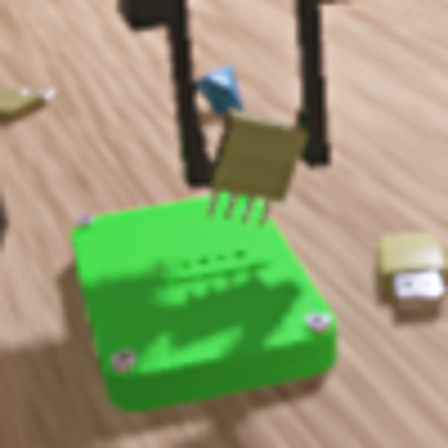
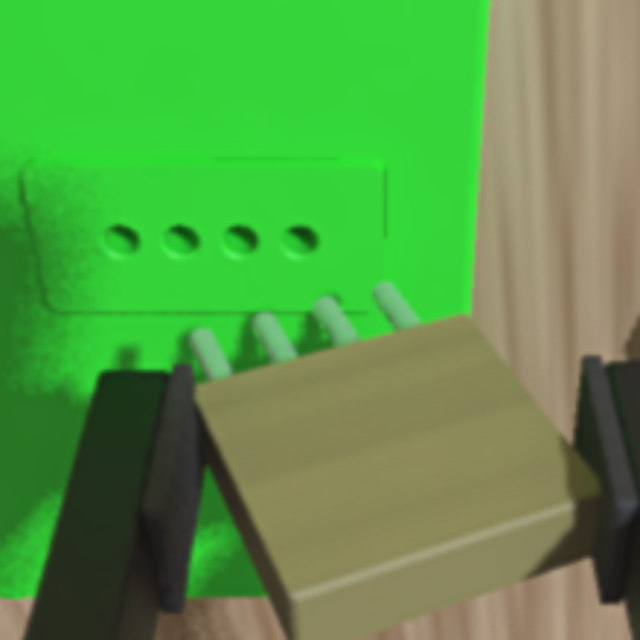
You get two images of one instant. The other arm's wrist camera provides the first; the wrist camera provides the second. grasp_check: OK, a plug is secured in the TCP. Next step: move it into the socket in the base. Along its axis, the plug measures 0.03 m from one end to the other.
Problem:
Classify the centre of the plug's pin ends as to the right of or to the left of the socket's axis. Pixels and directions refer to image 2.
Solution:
Right

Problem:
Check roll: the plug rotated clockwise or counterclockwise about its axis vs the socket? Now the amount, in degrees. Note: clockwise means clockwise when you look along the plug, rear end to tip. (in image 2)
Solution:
1° counterclockwise
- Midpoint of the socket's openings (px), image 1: (212, 259)
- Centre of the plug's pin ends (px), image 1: (235, 220)
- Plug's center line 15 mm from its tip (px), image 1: (252, 170)
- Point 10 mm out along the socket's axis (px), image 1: (208, 227)
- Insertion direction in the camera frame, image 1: [0.05, 0.92, 0.40]
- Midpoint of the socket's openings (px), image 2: (210, 242)
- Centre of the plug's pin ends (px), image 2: (294, 315)
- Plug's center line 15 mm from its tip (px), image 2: (366, 432)
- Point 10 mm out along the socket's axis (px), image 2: (197, 310)
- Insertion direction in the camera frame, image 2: [-0.02, -0.64, 0.77]
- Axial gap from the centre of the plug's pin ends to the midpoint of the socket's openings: 10.5 mm
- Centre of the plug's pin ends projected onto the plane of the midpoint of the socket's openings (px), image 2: (299, 244)
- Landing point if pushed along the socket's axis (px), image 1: (239, 254)
